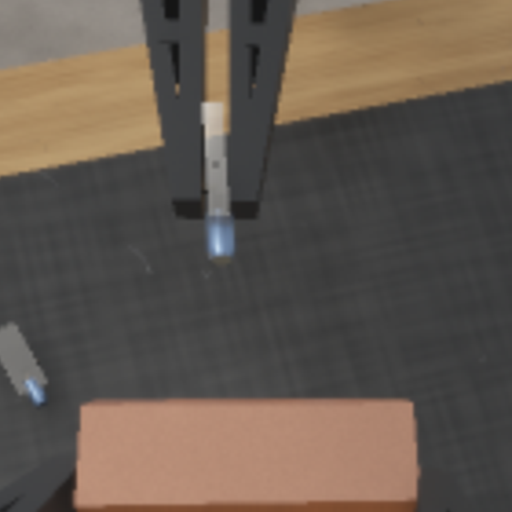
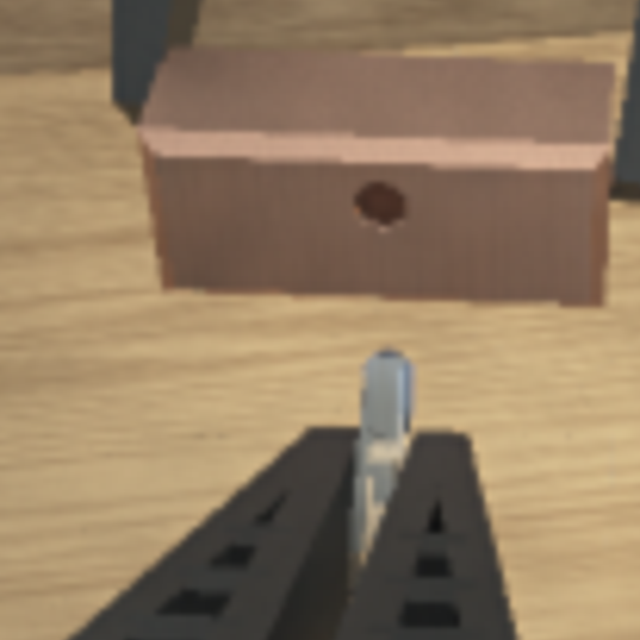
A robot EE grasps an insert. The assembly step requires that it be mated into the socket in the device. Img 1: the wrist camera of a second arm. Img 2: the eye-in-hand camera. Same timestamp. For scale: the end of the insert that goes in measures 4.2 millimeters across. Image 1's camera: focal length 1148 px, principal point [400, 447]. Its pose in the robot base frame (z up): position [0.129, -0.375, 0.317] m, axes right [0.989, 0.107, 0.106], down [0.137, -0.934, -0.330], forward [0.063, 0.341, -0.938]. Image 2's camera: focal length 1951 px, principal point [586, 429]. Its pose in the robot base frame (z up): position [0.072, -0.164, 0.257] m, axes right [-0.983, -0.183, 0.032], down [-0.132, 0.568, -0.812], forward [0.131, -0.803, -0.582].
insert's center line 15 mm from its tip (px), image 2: [380, 487]
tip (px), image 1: [222, 259]
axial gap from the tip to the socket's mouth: 24.7 mm
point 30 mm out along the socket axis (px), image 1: [245, 237]
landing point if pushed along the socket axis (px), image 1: [221, 409]
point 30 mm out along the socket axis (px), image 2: [342, 420]
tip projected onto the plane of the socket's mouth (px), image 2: [416, 190]

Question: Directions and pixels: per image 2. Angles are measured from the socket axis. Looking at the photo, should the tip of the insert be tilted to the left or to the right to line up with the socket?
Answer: To the right.
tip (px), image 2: [389, 362]

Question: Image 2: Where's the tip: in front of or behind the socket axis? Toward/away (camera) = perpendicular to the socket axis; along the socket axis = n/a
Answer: in front

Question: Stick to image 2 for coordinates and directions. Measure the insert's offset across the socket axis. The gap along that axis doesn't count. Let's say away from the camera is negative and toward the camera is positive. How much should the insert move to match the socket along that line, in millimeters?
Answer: -2.5 mm
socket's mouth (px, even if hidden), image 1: [247, 415]
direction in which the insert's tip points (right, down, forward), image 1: [0.12, 0.90, -0.42]
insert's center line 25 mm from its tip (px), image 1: [213, 126]
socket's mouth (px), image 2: [380, 205]
